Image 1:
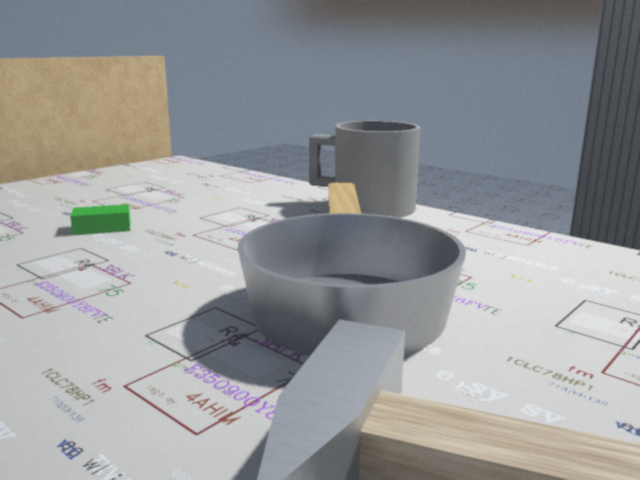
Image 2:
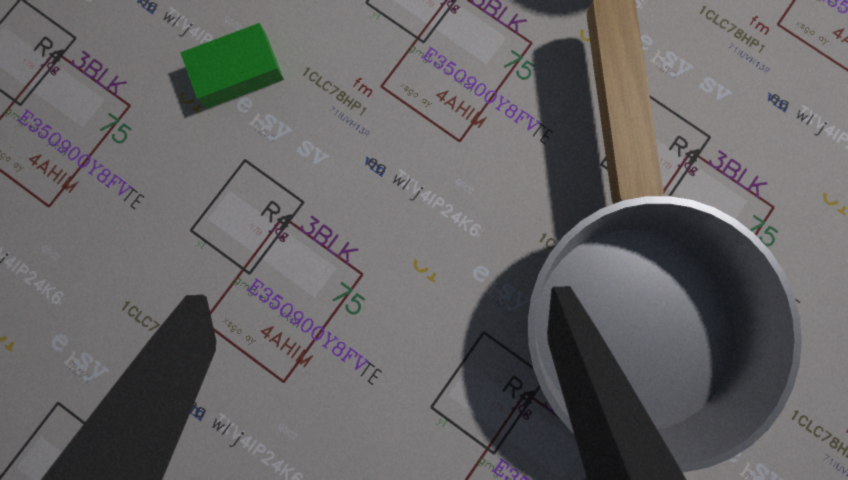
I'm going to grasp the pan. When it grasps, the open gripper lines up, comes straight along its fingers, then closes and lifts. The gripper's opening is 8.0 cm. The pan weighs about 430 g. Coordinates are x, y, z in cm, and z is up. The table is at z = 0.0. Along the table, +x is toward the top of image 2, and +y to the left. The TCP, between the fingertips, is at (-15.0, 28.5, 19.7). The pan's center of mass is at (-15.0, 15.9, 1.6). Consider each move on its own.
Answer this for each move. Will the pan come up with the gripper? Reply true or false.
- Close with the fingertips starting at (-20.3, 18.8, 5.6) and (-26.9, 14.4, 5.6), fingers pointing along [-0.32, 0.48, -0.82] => false
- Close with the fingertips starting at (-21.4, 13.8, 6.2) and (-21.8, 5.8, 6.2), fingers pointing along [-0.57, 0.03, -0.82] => false
